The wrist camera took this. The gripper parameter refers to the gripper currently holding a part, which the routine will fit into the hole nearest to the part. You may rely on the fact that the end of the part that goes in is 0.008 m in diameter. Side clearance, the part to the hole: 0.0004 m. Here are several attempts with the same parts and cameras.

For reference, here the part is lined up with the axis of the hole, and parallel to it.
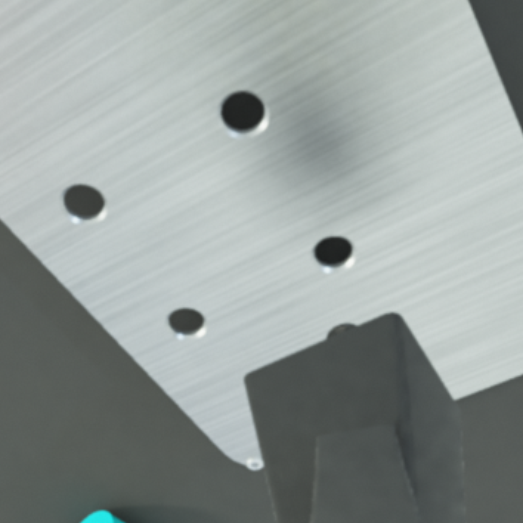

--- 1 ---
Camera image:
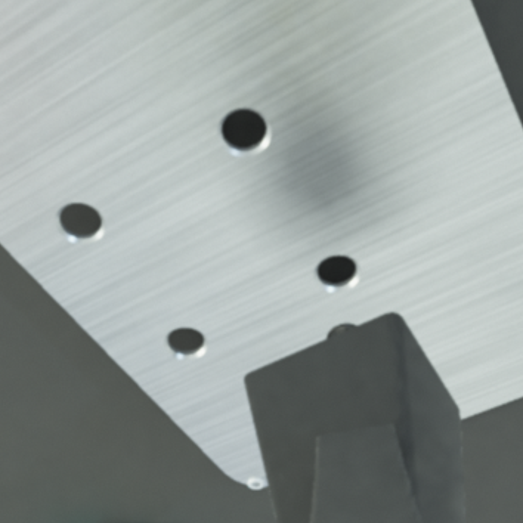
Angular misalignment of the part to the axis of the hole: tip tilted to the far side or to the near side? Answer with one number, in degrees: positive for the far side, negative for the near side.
0
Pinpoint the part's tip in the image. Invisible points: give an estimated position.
(345, 336)
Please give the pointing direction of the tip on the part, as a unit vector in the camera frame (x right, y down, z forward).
[0.00, -0.70, 0.71]

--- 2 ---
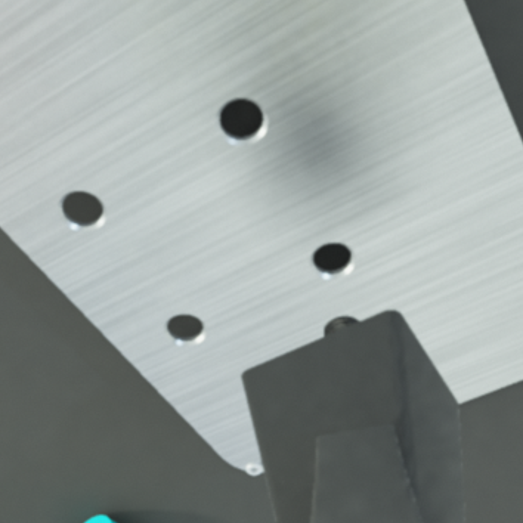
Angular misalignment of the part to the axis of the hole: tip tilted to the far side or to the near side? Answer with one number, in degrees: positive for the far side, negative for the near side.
-3
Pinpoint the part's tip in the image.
(342, 329)
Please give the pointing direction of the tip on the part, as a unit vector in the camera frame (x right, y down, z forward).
[-0.02, -0.74, 0.68]

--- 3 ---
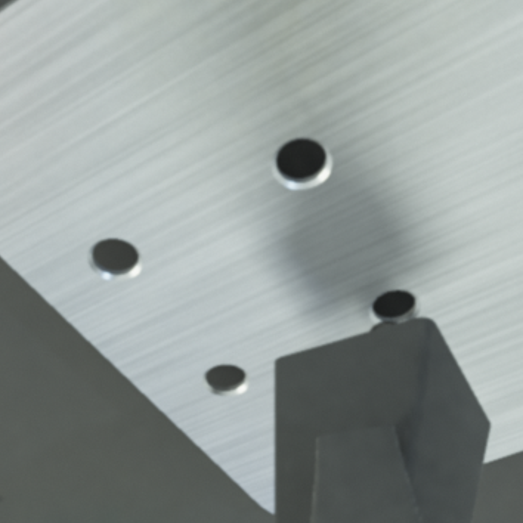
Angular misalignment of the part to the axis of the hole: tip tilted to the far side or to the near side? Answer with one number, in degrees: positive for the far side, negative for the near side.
+4
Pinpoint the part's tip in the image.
(388, 334)
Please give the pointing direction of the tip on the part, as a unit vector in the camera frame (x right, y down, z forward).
[0.19, -0.72, 0.67]

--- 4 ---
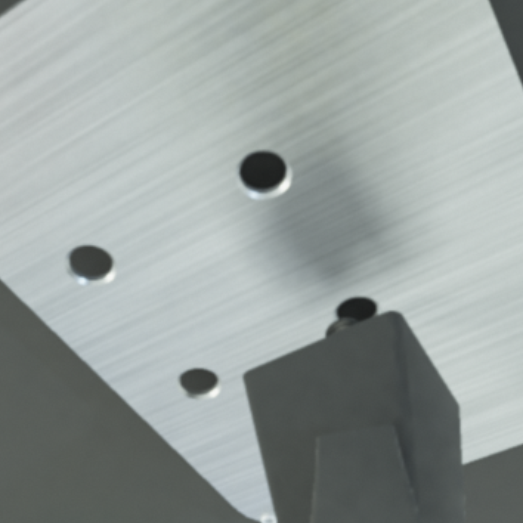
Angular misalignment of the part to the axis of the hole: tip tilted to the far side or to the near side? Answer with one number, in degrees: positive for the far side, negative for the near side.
-1
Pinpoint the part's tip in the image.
(344, 331)
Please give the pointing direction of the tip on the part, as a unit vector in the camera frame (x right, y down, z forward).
[-0.01, -0.72, 0.69]
